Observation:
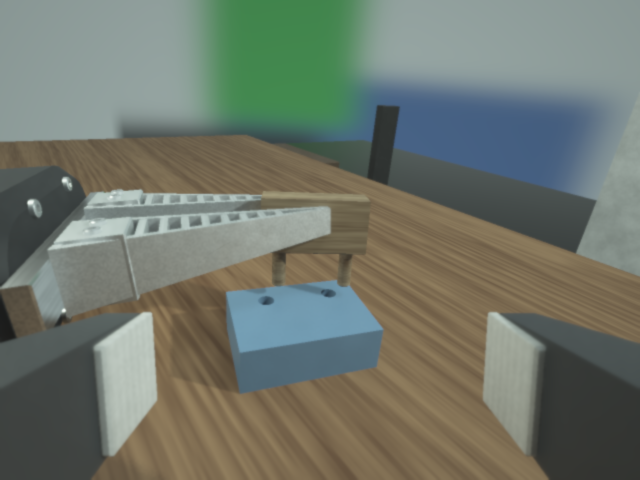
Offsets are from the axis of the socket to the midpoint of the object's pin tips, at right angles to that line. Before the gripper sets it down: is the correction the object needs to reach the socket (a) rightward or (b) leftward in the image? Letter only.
b
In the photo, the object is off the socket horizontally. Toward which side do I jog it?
The left side
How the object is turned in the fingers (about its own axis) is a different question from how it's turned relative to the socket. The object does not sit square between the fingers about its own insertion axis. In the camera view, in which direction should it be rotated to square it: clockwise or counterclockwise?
Counterclockwise
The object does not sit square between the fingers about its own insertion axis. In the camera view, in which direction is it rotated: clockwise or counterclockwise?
Clockwise
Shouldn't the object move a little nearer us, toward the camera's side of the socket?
Yes
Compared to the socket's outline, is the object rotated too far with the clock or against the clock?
with
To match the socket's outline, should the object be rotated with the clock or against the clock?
against
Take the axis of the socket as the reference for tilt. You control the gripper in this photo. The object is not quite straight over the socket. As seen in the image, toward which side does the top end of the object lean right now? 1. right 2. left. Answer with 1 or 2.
2
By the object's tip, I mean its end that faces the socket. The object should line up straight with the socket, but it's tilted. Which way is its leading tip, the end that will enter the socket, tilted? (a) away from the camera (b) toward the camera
b
